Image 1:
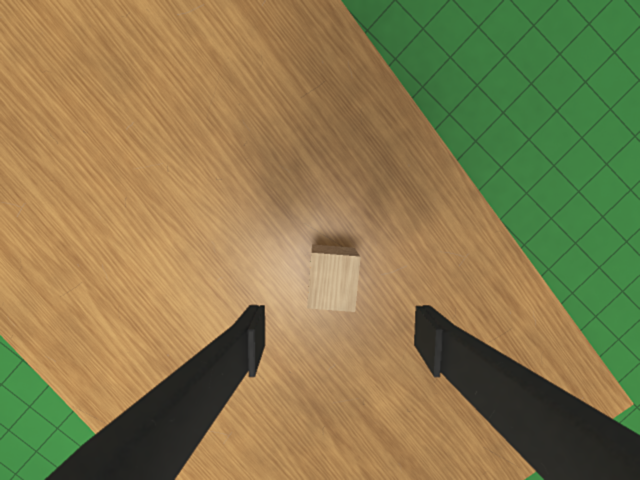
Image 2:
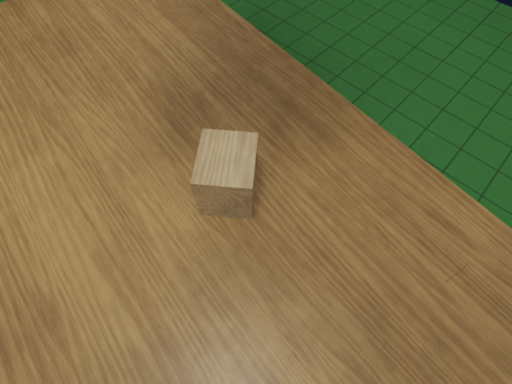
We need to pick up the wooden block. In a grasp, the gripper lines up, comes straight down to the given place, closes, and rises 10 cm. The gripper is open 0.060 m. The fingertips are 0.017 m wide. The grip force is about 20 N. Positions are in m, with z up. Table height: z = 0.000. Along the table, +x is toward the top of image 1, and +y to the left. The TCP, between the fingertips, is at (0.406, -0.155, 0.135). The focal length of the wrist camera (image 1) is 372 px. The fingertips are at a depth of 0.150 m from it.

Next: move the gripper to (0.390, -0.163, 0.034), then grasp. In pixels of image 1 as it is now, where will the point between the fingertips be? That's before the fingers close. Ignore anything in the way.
(342, 295)

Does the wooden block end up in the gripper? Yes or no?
Yes

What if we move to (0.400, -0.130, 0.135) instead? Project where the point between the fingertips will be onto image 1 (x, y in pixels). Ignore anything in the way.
(276, 339)

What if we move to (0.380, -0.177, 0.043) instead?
(364, 313)
